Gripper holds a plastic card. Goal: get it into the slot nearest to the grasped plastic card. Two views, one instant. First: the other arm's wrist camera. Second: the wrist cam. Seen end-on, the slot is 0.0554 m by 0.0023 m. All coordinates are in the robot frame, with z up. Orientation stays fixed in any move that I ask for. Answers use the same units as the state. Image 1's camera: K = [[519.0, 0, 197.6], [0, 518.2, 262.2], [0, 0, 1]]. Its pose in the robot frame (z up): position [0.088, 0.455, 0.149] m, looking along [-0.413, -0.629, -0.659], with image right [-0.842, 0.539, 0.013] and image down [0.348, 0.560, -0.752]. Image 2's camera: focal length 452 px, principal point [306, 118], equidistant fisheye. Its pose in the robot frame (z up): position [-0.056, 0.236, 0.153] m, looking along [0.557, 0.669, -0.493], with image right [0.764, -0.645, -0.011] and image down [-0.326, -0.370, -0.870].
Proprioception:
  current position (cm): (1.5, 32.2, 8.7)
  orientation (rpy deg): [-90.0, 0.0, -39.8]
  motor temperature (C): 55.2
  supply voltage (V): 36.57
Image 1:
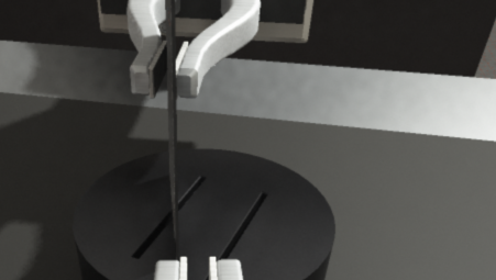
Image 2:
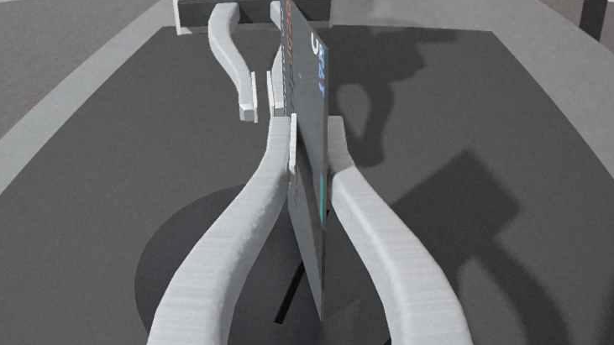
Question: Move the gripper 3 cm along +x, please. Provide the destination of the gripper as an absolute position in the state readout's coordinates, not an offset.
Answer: (4.5, 32.2, 8.7)

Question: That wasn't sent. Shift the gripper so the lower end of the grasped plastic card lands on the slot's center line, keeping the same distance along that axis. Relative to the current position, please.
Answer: (0.0, 0.0, 0.0)
